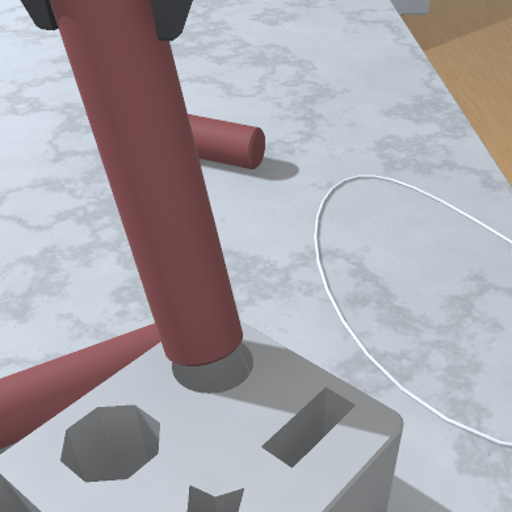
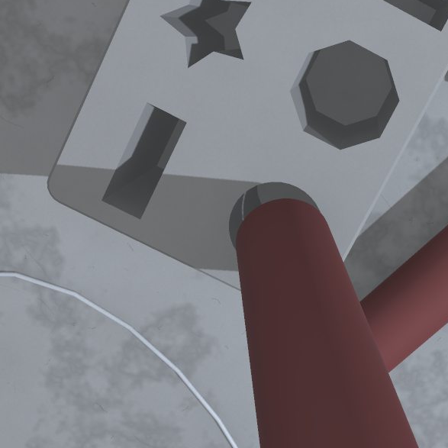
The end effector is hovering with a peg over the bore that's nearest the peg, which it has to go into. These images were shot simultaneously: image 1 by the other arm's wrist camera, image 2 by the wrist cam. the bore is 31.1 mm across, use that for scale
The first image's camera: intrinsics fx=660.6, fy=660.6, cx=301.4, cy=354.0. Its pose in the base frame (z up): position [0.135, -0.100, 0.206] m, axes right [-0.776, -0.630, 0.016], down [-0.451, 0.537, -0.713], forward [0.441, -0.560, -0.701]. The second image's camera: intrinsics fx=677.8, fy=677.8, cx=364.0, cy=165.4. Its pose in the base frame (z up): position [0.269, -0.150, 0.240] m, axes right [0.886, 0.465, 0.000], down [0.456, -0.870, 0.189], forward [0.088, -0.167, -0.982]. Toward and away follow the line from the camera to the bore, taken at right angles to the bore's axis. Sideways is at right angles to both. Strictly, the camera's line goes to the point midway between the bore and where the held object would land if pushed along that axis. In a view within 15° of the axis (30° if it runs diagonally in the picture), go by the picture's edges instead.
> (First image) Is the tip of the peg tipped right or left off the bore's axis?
right
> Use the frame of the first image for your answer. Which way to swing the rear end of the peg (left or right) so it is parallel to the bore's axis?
right
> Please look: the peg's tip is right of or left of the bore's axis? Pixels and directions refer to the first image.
left
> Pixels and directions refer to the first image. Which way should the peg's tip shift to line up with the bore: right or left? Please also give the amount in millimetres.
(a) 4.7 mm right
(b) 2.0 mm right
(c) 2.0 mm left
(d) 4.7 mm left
b
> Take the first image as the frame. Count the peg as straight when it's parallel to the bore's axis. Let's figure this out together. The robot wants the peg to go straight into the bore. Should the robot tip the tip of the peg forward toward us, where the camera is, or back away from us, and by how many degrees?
Back away from us, 15 degrees.
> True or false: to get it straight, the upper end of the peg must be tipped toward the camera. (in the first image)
True
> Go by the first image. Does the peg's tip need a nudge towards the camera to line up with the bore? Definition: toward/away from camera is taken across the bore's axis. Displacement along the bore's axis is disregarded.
yes
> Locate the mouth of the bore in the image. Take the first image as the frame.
(212, 363)
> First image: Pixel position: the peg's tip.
(205, 347)
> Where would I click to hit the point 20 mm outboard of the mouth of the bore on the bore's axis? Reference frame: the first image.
(208, 324)
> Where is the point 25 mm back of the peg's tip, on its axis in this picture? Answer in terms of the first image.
(188, 288)
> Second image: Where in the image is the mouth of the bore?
(276, 228)
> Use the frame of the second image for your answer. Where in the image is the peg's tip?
(282, 238)
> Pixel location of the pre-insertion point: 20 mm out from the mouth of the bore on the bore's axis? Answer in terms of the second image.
(267, 246)
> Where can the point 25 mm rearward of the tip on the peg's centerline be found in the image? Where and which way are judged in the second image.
(293, 279)
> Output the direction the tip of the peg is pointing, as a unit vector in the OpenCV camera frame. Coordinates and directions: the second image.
[-0.23, -0.37, 0.90]
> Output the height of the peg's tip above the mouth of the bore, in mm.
6.2
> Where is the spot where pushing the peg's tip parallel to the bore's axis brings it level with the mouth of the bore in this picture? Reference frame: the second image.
(285, 233)
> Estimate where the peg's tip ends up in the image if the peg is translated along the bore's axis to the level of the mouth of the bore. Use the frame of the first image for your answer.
(206, 359)
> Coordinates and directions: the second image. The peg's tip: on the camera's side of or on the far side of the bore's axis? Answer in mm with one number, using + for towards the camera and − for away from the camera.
-0.4
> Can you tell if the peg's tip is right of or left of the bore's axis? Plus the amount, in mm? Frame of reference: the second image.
3.4 mm right
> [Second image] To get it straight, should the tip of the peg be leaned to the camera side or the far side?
Lean it 5° to the far side.
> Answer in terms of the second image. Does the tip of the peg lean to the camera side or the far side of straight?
It leans to the camera side, by 5°.
